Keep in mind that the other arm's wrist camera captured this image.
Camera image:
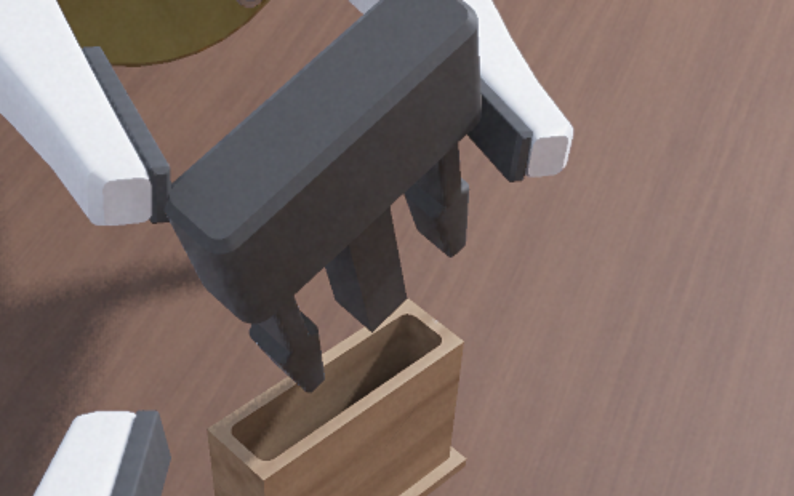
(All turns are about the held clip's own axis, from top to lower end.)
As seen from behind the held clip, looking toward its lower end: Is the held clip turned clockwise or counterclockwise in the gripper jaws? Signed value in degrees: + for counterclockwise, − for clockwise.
+26

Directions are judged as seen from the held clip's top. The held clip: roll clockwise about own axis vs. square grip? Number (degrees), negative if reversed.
-26

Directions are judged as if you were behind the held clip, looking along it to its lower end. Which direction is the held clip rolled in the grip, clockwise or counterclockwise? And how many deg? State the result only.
counterclockwise, 26°

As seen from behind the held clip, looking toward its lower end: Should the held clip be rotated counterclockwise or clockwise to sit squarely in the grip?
clockwise
